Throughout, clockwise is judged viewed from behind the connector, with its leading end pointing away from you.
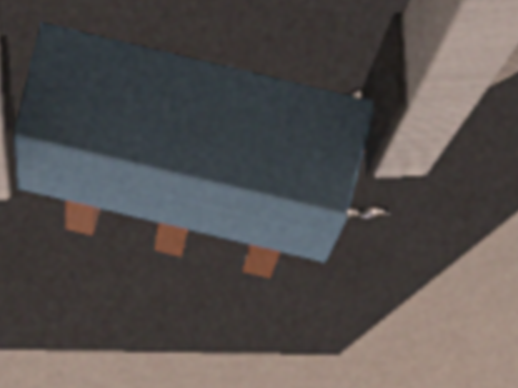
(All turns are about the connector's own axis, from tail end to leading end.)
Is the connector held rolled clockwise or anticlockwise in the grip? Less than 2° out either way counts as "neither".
clockwise
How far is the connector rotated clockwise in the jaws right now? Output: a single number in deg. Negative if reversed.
+17
